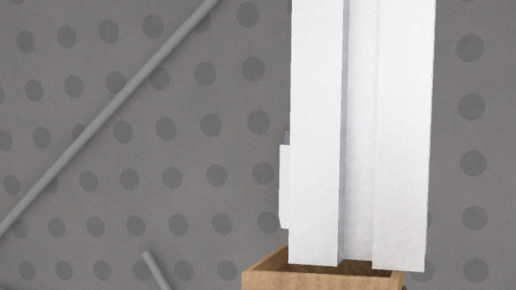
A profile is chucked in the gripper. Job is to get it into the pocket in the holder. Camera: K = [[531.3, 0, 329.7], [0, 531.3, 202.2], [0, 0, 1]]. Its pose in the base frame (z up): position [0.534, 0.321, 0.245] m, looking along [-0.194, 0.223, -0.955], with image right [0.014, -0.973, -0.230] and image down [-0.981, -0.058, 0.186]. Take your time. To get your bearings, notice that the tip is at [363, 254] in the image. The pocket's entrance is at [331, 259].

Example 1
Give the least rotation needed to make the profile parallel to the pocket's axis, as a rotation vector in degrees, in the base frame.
[0, 0, 0]
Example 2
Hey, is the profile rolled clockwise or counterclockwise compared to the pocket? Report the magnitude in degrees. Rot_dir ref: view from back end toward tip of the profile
Clockwise, 1.0 degrees
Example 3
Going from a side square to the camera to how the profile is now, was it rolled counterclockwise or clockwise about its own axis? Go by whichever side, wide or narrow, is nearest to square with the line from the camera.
Clockwise
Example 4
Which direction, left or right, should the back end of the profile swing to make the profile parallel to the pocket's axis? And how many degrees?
Left, 0.4 degrees
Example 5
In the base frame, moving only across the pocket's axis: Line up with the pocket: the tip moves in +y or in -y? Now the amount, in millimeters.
+y, 7 mm
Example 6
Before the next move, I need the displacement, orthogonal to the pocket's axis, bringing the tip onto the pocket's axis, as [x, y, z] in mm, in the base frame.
[0.2, 7.3, 3.3]
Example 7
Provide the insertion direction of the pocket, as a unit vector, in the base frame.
[-1.00, -0.02, 0.09]
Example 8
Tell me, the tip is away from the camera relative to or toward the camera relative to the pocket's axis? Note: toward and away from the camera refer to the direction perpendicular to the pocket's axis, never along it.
Away
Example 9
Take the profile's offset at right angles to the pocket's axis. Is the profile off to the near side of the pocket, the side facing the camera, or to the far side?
far
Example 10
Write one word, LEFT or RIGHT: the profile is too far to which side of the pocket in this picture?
RIGHT
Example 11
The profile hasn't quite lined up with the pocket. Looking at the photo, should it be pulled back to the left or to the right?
It should be pulled back to the left.
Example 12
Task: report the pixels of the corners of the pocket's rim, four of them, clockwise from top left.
[251, 270], [286, 245], [397, 251], [390, 277]
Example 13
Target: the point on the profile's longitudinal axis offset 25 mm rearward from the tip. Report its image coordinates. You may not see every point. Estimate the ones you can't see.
[366, 153]
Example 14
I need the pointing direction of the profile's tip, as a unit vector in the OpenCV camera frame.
[-0.02, 0.99, 0.10]
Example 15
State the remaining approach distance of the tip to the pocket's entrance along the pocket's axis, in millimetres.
1 mm
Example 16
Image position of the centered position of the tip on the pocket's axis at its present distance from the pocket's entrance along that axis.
[331, 255]
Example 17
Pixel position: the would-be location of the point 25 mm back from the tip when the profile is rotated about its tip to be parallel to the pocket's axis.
[365, 153]
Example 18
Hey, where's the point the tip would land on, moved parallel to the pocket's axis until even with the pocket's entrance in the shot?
[363, 258]
